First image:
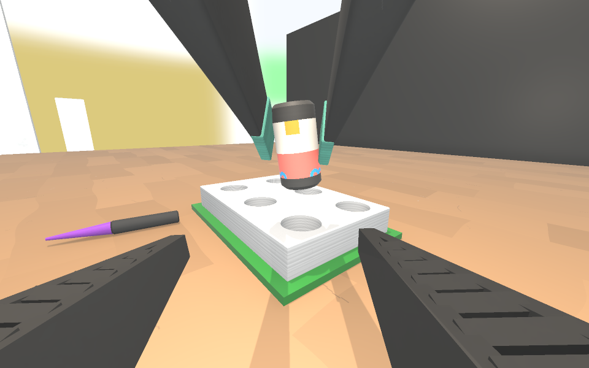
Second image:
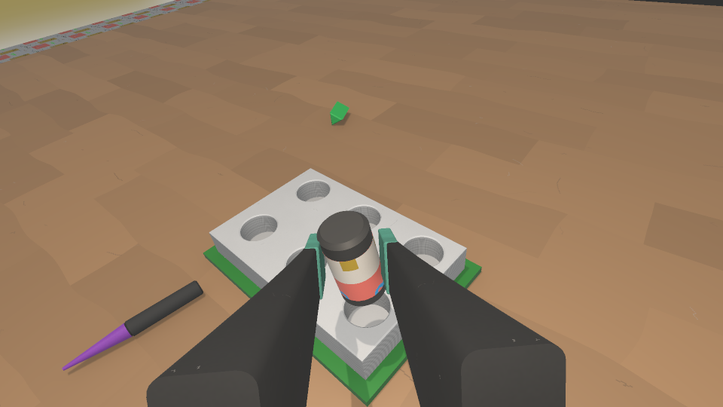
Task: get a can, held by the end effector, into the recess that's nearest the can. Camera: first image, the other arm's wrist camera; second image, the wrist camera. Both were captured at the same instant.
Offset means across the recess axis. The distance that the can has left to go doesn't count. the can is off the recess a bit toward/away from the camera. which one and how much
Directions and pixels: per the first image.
toward, 8 mm

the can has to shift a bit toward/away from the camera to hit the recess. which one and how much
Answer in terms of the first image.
away, 8 mm

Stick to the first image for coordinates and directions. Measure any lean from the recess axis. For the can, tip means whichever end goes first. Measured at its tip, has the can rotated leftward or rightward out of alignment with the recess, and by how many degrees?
Rightward, 8°
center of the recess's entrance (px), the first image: (301, 221)
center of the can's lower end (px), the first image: (301, 184)
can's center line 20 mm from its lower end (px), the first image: (297, 148)
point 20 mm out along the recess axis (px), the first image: (301, 190)
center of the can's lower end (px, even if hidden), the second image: (364, 288)
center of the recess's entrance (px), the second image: (366, 305)
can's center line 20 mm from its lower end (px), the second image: (354, 262)
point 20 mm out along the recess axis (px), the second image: (363, 282)
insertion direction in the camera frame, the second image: [0.09, 0.76, 0.64]
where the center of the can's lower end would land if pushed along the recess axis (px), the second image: (368, 318)
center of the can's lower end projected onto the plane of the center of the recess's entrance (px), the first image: (300, 227)

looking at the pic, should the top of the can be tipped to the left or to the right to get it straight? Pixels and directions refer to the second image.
right

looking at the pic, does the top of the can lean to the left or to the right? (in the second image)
left
